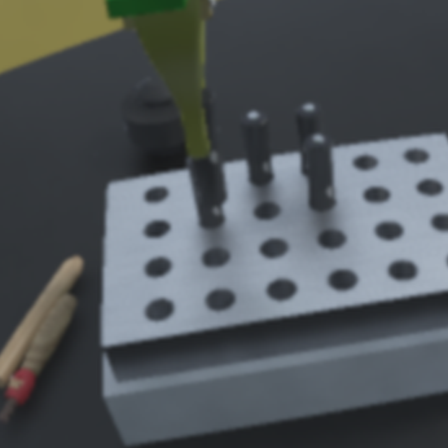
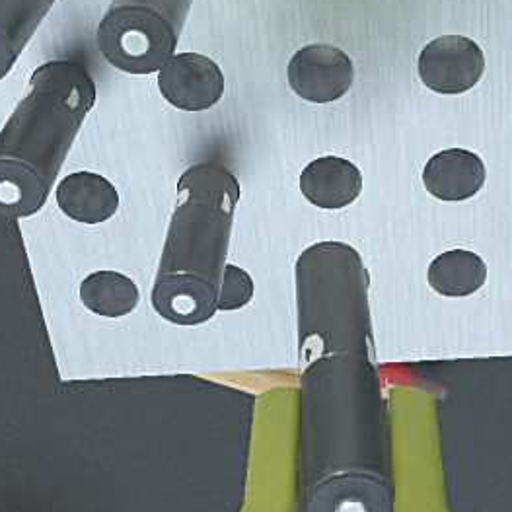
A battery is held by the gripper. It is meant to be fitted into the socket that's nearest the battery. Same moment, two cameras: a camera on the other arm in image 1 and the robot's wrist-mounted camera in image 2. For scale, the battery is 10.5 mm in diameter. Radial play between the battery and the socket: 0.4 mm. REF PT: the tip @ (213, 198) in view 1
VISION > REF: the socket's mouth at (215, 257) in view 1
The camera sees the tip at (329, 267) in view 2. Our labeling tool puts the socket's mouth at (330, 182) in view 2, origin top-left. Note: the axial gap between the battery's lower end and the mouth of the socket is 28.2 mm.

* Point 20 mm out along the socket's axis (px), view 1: (207, 217)
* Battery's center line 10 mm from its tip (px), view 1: (209, 177)
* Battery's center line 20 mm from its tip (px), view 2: (337, 358)
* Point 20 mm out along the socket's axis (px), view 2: (329, 251)
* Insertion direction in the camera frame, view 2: [0.00, -0.46, 0.89]
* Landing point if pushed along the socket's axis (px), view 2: (331, 167)
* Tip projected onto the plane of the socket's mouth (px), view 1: (224, 256)

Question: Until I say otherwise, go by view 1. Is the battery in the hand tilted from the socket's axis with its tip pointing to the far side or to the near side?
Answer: Far side

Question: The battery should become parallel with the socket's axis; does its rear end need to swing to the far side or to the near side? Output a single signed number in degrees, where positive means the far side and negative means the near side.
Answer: 4
